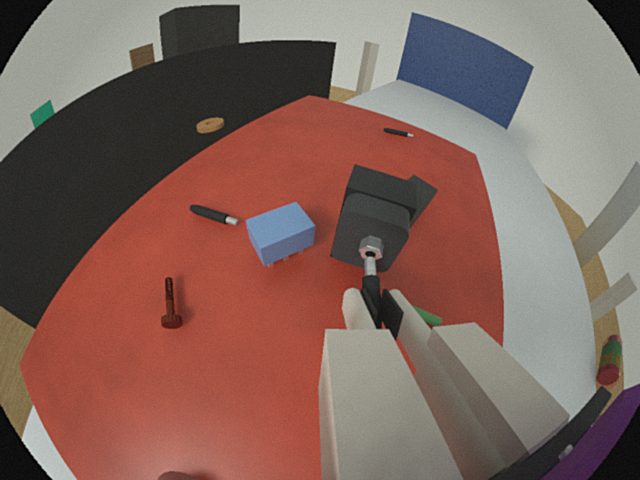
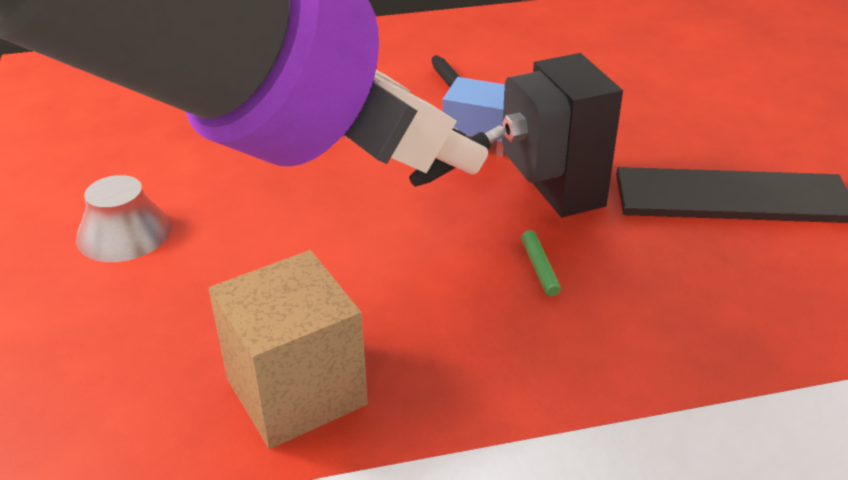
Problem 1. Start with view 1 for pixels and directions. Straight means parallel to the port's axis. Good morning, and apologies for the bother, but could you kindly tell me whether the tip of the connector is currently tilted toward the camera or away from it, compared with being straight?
Toward

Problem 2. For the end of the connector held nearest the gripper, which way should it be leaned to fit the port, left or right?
left
